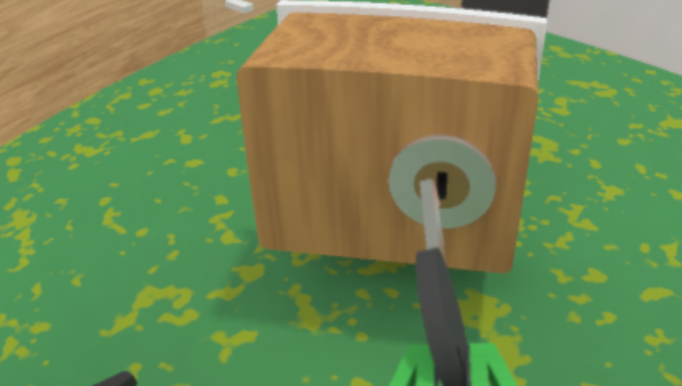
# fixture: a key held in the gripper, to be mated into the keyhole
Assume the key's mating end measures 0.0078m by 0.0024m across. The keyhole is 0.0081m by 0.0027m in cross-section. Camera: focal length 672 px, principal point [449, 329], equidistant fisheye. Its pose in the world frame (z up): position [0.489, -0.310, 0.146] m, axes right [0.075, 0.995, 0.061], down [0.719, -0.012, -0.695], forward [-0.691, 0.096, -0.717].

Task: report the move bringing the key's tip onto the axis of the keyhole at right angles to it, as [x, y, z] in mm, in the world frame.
[0.2, 1.3, -12.4]
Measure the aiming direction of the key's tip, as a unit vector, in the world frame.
[-1.00, -0.02, 0.07]
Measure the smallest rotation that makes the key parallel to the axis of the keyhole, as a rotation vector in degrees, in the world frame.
[-1, -4, -11]
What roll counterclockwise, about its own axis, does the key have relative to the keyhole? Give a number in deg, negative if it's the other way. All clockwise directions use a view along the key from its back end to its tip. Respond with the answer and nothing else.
17
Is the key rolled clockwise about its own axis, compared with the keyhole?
no
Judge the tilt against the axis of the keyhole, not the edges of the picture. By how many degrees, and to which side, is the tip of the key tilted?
12° to the left
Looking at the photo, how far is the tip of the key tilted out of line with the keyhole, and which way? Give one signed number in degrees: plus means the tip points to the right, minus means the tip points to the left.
-12°
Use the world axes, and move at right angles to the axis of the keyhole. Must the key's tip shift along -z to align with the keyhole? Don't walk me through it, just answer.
yes
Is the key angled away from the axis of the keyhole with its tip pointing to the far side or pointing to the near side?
near side
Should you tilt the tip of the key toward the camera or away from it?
away
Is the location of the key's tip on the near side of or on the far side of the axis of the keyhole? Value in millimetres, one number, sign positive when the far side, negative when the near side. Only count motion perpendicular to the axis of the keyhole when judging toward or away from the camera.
-12.1
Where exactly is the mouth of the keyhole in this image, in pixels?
[441, 185]
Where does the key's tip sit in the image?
[429, 185]
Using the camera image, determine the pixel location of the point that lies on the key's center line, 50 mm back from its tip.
[452, 380]
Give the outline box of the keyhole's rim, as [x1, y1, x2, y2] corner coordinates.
[435, 171, 448, 199]
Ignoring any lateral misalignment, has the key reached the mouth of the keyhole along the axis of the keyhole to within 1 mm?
no
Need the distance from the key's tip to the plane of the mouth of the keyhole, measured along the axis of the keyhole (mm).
19.1 mm
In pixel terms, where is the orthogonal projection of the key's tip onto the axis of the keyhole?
[432, 232]
